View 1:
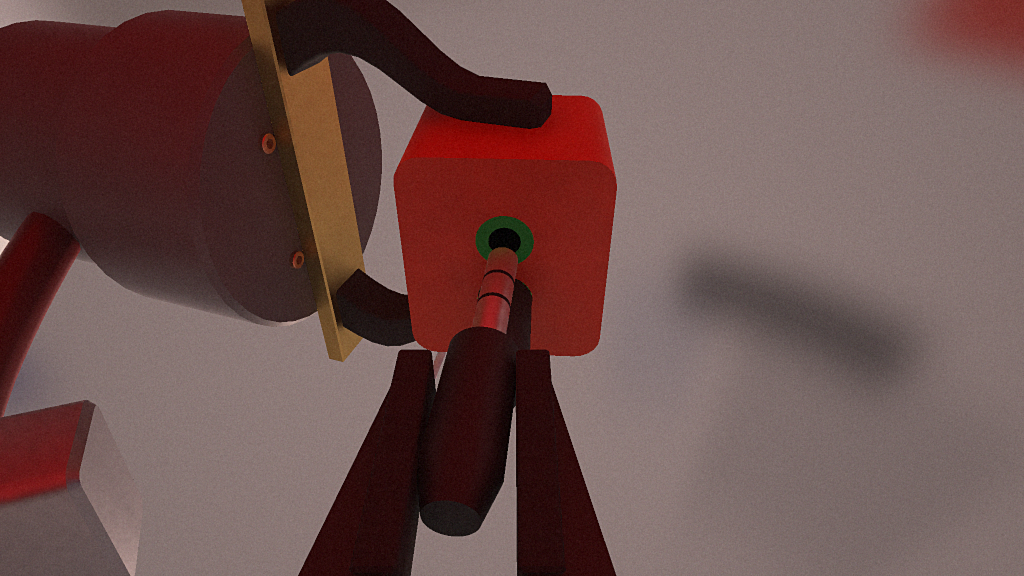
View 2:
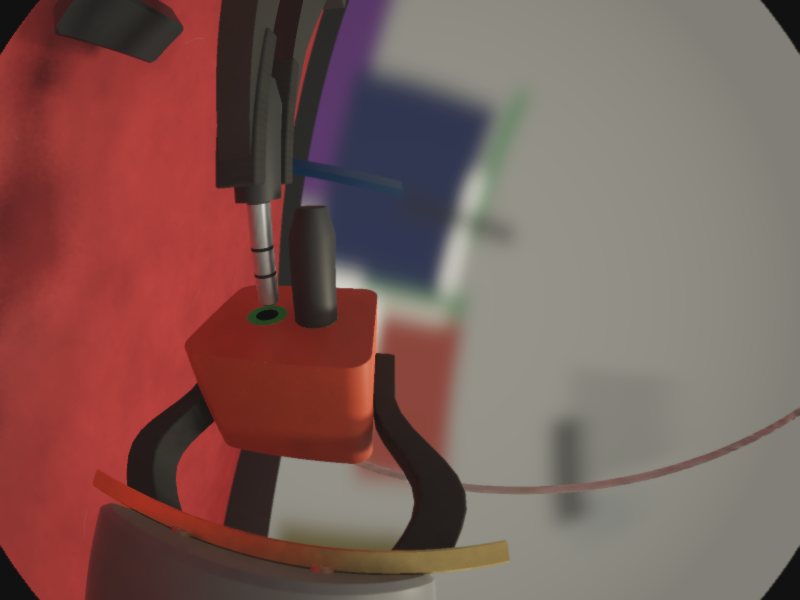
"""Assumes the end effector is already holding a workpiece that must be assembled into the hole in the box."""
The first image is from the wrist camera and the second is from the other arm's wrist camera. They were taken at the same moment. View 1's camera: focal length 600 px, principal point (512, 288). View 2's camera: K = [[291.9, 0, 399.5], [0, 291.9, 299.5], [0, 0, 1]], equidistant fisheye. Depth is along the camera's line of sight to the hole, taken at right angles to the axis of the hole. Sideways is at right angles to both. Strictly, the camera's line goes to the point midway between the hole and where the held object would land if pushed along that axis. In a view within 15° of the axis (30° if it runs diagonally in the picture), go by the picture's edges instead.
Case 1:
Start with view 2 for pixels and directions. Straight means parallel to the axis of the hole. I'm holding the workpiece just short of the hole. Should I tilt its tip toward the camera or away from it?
Toward the camera.
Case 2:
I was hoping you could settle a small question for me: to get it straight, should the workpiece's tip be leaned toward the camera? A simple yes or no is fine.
Yes
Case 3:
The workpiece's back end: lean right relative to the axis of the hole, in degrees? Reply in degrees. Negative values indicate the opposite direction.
-1
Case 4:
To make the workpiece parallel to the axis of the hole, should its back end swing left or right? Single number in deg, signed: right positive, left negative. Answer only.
1
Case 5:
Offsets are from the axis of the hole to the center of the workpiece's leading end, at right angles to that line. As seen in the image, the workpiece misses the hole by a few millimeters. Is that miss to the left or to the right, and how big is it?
To the right, 1.3 mm
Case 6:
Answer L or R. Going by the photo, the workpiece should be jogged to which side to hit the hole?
L
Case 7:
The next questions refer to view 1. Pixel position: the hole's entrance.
(504, 241)
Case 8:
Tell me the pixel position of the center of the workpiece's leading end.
(503, 257)
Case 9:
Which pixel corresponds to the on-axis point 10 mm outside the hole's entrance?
(501, 267)
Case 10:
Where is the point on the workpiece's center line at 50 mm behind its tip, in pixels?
(464, 448)
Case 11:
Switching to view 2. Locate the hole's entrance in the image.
(267, 314)
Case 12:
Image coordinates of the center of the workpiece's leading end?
(269, 302)
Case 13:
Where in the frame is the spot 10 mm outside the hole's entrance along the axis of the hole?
(262, 283)
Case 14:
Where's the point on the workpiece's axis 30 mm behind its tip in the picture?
(258, 199)
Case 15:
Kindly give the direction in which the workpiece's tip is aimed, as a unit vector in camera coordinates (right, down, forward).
[-0.06, 0.88, 0.46]
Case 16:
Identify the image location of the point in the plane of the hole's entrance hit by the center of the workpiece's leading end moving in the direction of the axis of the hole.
(271, 315)
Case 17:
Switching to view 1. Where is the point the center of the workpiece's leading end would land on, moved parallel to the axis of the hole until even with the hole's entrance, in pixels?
(504, 247)
